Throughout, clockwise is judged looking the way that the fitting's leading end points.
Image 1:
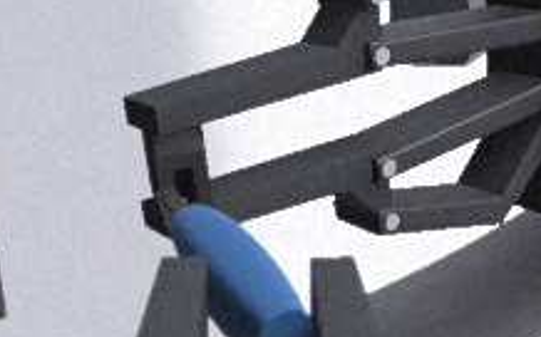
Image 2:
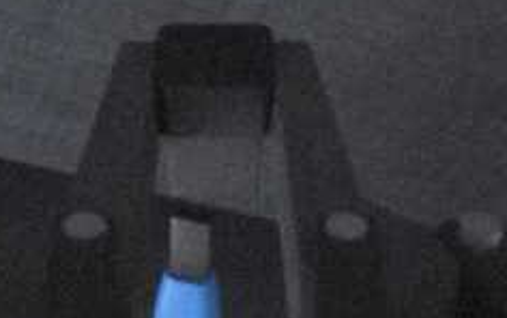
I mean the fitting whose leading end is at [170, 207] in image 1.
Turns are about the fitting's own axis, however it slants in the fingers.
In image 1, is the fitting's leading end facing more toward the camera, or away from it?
Away
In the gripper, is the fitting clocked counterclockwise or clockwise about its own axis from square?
Counterclockwise
